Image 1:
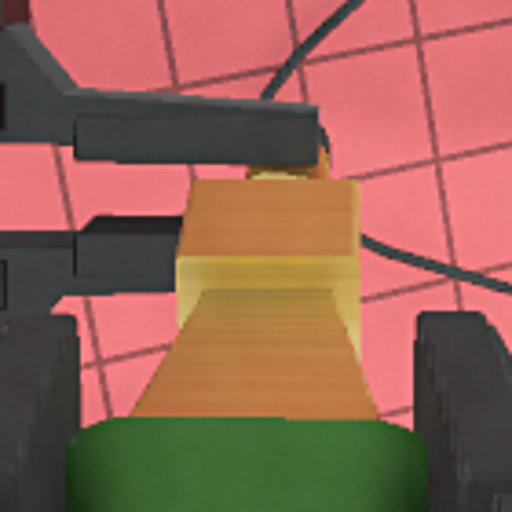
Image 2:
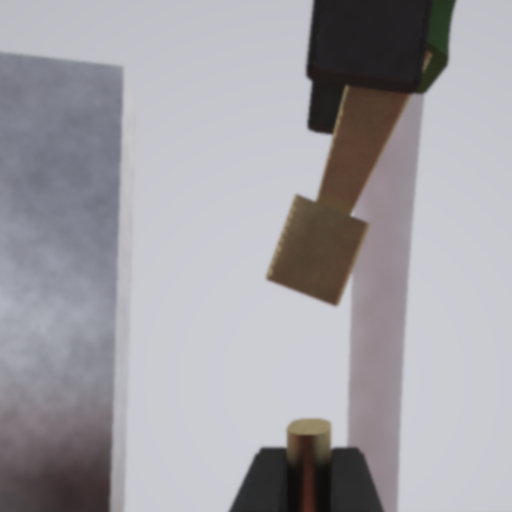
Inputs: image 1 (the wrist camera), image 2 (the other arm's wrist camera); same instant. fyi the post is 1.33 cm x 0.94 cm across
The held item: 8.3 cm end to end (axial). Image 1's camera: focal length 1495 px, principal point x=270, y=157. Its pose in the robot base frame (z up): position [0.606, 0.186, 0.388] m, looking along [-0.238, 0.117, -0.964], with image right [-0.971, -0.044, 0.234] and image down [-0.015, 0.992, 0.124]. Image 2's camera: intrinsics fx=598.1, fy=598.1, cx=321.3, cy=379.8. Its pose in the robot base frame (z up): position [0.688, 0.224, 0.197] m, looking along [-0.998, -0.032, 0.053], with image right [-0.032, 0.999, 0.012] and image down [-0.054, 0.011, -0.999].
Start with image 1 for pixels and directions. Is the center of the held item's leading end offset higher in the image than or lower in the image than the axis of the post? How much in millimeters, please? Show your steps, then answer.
Leading end at x=276, y=235, post at x=285, y=209
Gap along the axis ≈ 30.0 mm
Pushed straight on, it lands at x=280, y=198
Its miss has a component of 10.7 px up in the image
Scale that way ≈ 7.29 px/mm
Offset = 10.7 / 7.29 = 1.5 mm
Final answer: higher, 1.5 mm
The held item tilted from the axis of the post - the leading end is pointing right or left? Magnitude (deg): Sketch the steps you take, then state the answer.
Leading end at x=276, y=235
30 mm back along its center line: x=262, y=391
If it were straight, that would be at x=270, y=288
The difference has a component of 8.7 px left
At about 10.32 px/mm, that's 8.7 / 10.32 = 0.8 mm
Its rear end leans asin(0.8 / 30) = 2° that way, so its leading end points right
Final answer: right, 2°
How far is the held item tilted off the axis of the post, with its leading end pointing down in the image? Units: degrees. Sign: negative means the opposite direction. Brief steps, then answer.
Leading end at x=276, y=235
30 mm back along its center line: x=262, y=391
If it were straight, that would be at x=270, y=288
The difference has a component of 108.1 px down in the image
At about 10.1 px/mm, that's 108.1 / 10.1 = 10.7 mm
Its rear end leans asin(10.7 / 30) = 21° that way, so its leading end points up in the image
Final answer: -21
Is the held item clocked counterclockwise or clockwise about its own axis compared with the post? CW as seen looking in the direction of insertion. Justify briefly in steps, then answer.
Across its leading end, its midline runs from x=192, y=235 to x=359, y=236
Matched to the post, that would run from x=193, y=222 to x=358, y=248
So it's rolled about 10° counterclockwise
Final answer: counterclockwise
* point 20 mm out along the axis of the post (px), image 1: x=283, y=233
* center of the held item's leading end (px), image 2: x=302, y=289
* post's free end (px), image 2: x=309, y=426
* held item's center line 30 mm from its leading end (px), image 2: x=355, y=147
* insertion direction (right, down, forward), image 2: [0.00, 0.98, 0.20]
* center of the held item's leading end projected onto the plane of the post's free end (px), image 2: x=302, y=427
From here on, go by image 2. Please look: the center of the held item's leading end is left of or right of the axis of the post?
left
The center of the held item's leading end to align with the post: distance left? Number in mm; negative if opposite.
-1.5
